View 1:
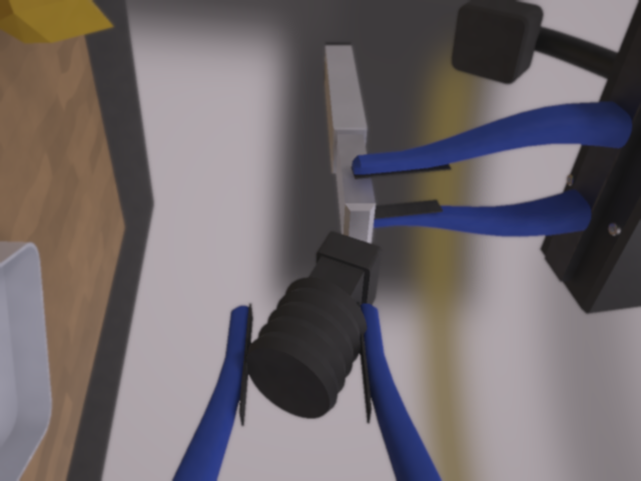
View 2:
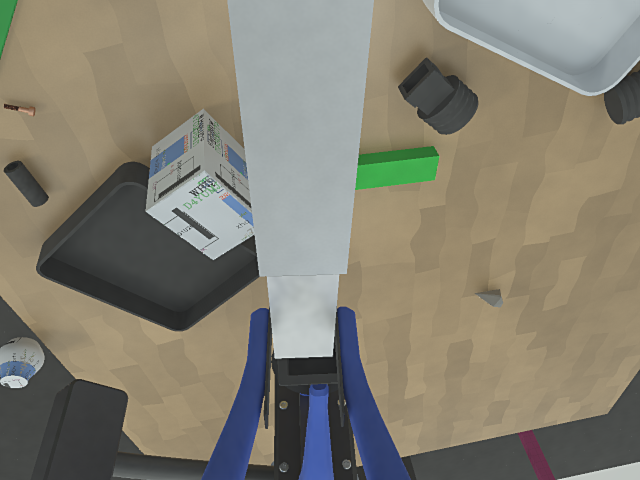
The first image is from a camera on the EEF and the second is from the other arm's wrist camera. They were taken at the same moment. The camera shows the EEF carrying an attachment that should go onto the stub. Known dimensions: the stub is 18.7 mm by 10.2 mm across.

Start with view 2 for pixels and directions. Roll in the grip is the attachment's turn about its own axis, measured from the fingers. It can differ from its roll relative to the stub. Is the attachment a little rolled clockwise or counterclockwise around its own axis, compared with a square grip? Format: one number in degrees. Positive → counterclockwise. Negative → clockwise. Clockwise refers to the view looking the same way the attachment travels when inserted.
+1
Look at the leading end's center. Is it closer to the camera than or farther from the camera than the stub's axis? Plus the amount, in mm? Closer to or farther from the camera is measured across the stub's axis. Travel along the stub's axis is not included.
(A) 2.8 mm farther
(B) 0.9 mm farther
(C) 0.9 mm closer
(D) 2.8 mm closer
A
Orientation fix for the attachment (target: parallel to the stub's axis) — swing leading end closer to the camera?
no
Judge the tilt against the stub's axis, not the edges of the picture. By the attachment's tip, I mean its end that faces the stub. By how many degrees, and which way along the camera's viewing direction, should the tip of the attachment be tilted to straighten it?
27° away from the camera
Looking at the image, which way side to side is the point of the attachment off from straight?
Left
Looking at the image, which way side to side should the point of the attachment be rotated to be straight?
Right
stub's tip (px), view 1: (358, 228)
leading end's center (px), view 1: (353, 266)
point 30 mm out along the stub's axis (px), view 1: (367, 294)
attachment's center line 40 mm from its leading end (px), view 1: (299, 363)
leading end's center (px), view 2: (314, 358)
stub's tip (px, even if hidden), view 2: (303, 346)
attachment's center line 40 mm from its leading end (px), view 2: (315, 360)
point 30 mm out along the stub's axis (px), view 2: (303, 385)
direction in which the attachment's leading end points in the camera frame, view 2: [-0.01, -0.24, -0.97]
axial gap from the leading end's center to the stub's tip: 14.4 mm
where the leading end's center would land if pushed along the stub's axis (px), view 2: (314, 338)
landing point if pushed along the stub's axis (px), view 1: (350, 236)
